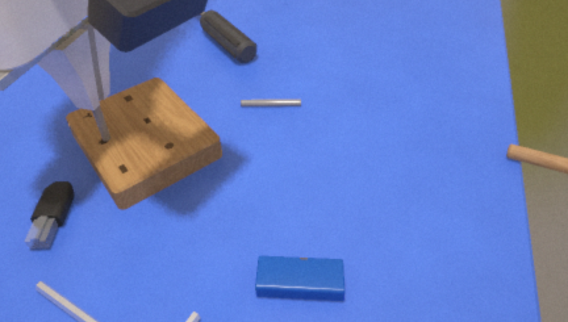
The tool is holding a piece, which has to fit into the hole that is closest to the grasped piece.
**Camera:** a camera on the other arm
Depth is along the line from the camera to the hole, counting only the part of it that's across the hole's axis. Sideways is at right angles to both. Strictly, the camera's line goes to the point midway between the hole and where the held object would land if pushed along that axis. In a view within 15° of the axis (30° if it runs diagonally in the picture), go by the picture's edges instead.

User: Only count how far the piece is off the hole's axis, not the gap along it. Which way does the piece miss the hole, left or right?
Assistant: right

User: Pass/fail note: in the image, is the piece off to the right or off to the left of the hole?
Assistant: Off to the right

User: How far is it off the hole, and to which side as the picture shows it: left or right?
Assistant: 2.3 mm to the right
